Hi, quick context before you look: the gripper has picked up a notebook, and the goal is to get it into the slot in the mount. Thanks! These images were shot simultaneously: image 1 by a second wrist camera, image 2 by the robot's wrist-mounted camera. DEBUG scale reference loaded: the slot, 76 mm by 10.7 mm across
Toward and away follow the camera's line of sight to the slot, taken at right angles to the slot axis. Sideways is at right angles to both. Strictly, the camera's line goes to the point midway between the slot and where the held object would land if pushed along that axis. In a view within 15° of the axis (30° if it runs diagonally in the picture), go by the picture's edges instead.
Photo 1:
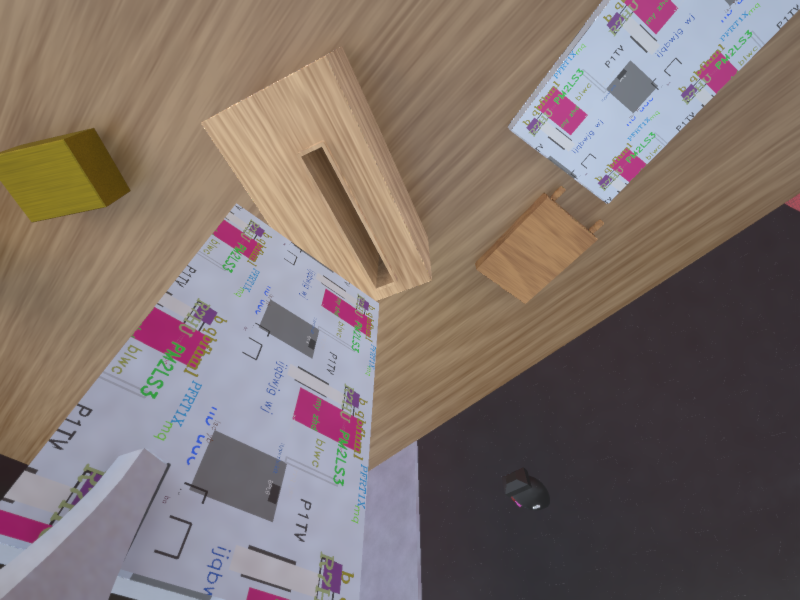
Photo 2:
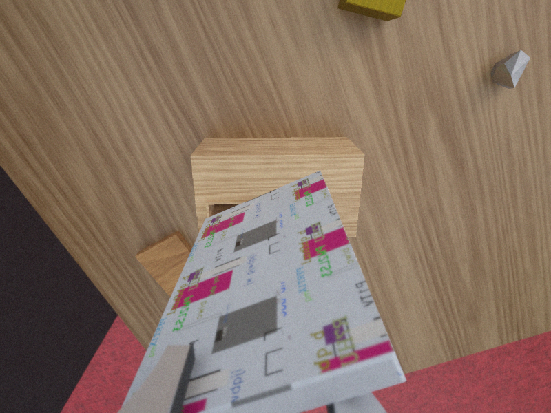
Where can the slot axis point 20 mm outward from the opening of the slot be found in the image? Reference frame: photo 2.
(263, 224)
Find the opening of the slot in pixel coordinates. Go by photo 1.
(351, 224)
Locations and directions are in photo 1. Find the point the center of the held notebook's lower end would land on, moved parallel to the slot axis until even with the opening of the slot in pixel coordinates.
(317, 237)
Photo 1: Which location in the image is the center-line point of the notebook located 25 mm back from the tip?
(296, 296)
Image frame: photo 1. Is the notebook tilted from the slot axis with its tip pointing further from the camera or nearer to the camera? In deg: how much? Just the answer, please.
1.0 degrees nearer
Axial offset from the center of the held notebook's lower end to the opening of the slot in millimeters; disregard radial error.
26.5 mm
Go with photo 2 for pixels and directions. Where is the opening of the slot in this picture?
(263, 211)
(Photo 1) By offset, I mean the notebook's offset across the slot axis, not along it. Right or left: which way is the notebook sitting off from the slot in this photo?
left
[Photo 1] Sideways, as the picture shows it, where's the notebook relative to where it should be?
Too far left
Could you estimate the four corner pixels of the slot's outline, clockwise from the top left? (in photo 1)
(300, 156), (321, 146), (393, 281), (375, 288)
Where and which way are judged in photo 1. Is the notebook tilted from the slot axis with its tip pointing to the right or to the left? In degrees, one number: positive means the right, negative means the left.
-0.9
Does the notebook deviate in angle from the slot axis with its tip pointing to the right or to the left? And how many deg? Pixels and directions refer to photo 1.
0.9 degrees left
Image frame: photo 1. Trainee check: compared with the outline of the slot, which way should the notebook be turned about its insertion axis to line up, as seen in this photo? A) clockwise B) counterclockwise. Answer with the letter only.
A
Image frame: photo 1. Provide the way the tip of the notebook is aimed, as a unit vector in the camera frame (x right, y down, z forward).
[0.00, -0.58, 0.81]
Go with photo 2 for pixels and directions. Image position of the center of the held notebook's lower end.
(264, 201)
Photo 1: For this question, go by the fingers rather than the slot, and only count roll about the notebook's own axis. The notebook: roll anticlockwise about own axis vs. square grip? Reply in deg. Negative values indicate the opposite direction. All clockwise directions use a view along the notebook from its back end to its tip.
+24.2
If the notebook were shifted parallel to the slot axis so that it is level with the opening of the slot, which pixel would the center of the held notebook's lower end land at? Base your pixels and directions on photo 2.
(264, 186)
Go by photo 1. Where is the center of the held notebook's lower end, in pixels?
(307, 263)
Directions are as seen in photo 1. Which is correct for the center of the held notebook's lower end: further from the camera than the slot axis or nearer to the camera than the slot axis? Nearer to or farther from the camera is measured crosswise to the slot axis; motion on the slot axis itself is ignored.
further
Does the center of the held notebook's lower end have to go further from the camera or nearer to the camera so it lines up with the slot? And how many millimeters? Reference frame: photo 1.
12.3 mm nearer
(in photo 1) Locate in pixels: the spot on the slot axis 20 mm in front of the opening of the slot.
(347, 243)
